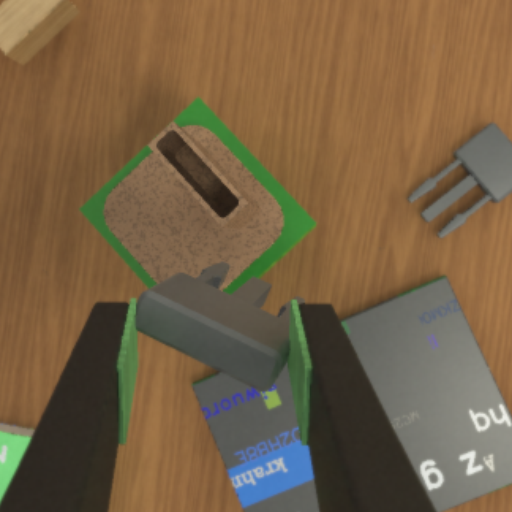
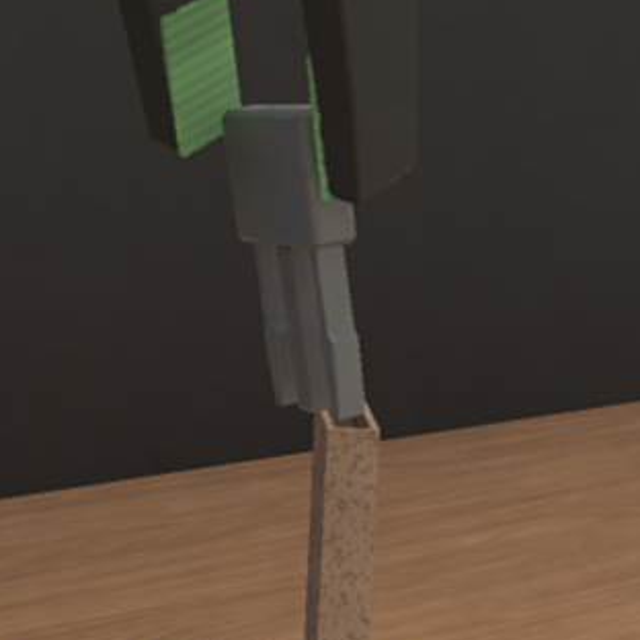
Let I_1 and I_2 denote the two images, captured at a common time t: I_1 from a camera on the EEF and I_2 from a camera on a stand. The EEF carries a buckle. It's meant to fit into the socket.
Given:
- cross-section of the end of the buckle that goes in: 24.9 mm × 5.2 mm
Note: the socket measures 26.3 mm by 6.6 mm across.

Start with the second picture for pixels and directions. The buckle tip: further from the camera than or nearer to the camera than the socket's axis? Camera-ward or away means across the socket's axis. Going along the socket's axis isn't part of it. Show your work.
Leading end at [320, 408], socket at [346, 413]
Gap along the axis ≈ 7.0 mm
Pushed straight in, it lands at [318, 449]
Its miss has a component of 37.5 px nearer to the camera
Scale that way ≈ 1.14 px/mm
Offset = 37.5 / 1.14 = 32.9 mm
=> nearer
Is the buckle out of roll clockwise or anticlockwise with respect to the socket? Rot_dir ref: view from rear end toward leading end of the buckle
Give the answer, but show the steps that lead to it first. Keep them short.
Across its leading end, its midline runs from [306, 411] to [333, 405]
Matched to the socket, that would run from [304, 410] to [335, 406]
So it's rolled about 24° anticlockwise
=> anticlockwise
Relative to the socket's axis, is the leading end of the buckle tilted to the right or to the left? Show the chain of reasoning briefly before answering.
Leading end at [320, 408]
30 mm back along its center line: [294, 229]
If it were straight, that would be at [328, 227]
The difference has a component of 33.7 px to the left
At about 6.16 px/mm, that's 33.7 / 6.16 = 5.5 mm
Its rear end leans asin(5.5 / 30) = 11° that way, so its leading end points to the right
=> right
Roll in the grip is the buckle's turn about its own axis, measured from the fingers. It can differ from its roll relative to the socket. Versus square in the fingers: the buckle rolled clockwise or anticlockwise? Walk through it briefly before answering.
Across its leading end, its midline runs from [306, 411] to [333, 405]
Square in the fingers, that would run from [310, 412] to [330, 404]
So it's rolled about 22° clockwise
=> clockwise
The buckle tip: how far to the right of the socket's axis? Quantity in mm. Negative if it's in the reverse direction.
-4.6
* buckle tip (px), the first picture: [259, 289]
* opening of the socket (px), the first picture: [197, 173]
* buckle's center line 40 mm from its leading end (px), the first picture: [217, 328]
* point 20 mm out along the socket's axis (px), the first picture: [184, 166]
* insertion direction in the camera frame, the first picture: [0.12, 0.08, 0.99]
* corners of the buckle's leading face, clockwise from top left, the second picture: [275, 404], [302, 397], [366, 413], [339, 419]
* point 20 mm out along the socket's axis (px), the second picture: [351, 303]
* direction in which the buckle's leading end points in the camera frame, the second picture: [0.13, 0.97, 0.22]
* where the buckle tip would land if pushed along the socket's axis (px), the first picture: [261, 287]
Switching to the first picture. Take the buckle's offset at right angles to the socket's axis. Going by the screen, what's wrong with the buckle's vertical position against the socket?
It's low
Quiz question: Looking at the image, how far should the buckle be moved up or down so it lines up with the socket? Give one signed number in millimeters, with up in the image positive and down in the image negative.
+28.8 mm
